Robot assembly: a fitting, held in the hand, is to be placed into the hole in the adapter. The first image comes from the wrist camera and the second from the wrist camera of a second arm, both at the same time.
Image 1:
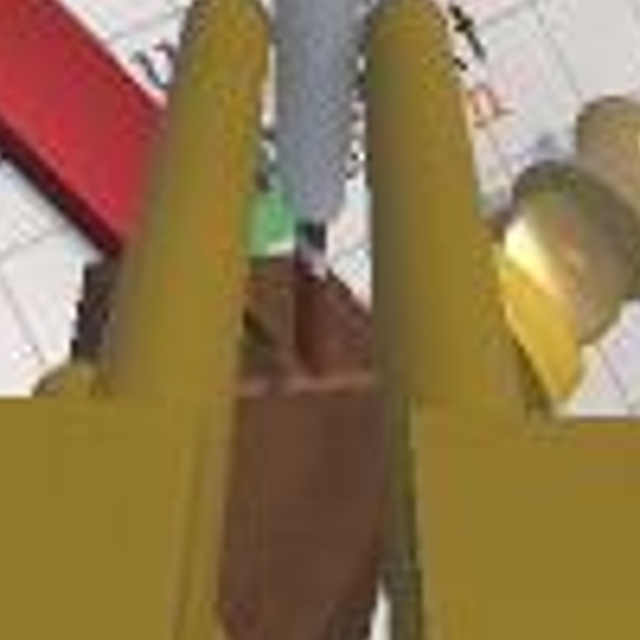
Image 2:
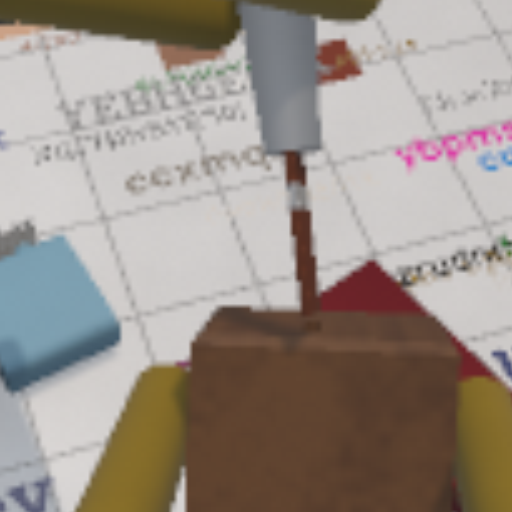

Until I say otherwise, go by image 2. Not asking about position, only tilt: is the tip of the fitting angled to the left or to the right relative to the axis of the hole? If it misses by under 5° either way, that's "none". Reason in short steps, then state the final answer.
Tip at [310, 313]
20 mm back along its center line: [290, 127]
If it were straight, that would be at [318, 125]
The difference has a component of 28.8 px to the left
At about 9.42 px/mm, that's 28.8 / 9.42 = 3.1 mm
Its tail end leans asin(3.1 / 20) = 9° that way, so its tip points to the right
Answer: right
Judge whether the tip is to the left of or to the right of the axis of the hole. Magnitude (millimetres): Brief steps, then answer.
Tip at [310, 313], hole at [312, 326]
Gap along the axis ≈ 2.9 mm
Pushed straight in, it lands at [309, 340]
Its miss has a component of 1.7 px to the left
Scale that way ≈ 8.95 px/mm
Offset = 1.7 / 8.95 = 0.2 mm
Answer: left, 0.2 mm
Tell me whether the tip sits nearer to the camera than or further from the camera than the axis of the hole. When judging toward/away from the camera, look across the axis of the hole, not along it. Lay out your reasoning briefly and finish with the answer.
Image 2: tip at [310, 313], hole at [312, 326]
Image 1: tip at [306, 363], hole at [255, 329]
Let g be the gap along the axis, d the offset away from image 2's camera, and s the offset to the right in image 2
s ≈ -0.2 mm
In image 2 it looks 1.4 mm out along the axis: 0.99 g + 0.13 d = 1.4
In image 1 it looks 5.7 mm across the axis (right is positive): -0.51 d + 0.86 s = 5.7
Solving: g = 2.9 mm, d = -11.5 mm
Answer: nearer
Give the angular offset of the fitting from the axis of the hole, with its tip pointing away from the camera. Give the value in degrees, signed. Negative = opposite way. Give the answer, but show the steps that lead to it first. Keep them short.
If it were straight, the fitting would be seen about 83° from end-on
It's seen about 87° from end-on
Its tail end leans 87 - 83 = 4° further from the camera, so its tip points nearer to the camera
Answer: -4
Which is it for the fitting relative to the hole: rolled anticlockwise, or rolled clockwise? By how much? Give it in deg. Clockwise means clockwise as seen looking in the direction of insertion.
Hard to tell from this view: probably between 27° clockwise and 5° anticlockwise. I'd look again from closer, or from another side.
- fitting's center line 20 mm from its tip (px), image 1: [311, 178]
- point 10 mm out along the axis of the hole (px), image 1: [273, 244]
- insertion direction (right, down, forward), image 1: [-0.19, 0.94, 0.27]
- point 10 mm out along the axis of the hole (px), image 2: [315, 240]
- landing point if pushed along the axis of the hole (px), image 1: [301, 388]
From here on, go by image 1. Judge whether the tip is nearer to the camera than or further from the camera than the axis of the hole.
nearer
